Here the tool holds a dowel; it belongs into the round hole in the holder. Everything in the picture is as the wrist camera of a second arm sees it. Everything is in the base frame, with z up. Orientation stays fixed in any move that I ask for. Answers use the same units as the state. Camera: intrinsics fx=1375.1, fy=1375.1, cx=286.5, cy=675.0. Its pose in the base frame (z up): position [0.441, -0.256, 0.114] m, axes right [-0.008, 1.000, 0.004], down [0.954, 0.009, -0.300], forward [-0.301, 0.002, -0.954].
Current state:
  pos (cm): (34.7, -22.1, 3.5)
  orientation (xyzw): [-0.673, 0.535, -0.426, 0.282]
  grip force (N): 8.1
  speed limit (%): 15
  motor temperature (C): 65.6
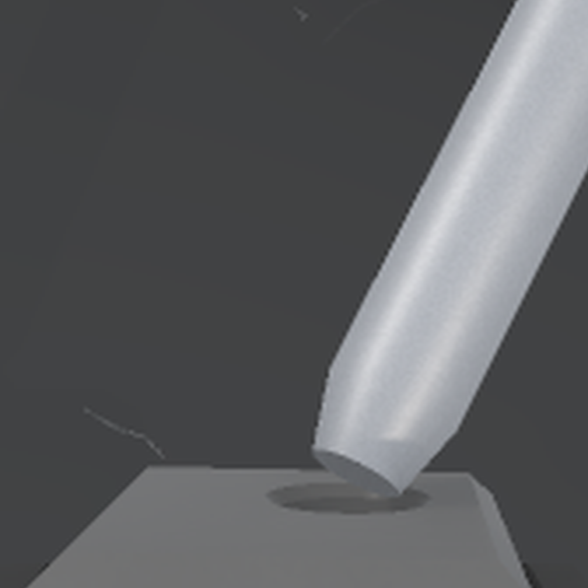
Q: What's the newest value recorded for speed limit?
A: 15%
